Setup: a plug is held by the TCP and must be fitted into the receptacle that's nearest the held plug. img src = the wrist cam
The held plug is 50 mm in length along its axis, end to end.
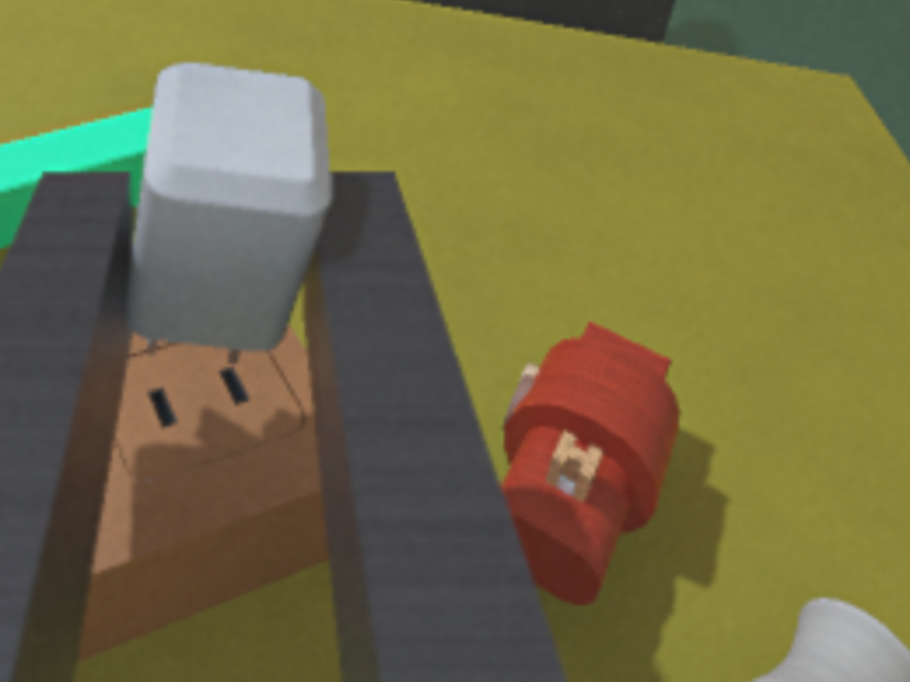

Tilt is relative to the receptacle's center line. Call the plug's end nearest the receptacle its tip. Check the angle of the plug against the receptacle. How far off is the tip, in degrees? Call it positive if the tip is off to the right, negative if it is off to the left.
-6°

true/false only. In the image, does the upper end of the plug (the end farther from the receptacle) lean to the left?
false

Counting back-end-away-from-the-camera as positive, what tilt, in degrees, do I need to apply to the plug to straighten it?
12 degrees

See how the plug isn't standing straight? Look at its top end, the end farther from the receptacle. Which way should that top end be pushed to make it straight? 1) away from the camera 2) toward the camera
1

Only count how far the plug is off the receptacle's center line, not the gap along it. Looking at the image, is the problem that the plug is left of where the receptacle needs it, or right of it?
It's left of it.

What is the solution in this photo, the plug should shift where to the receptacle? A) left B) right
B

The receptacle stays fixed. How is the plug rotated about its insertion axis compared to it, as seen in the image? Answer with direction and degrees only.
clockwise 24 degrees

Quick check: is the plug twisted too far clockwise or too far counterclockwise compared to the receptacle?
clockwise

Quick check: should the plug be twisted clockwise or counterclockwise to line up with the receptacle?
counterclockwise
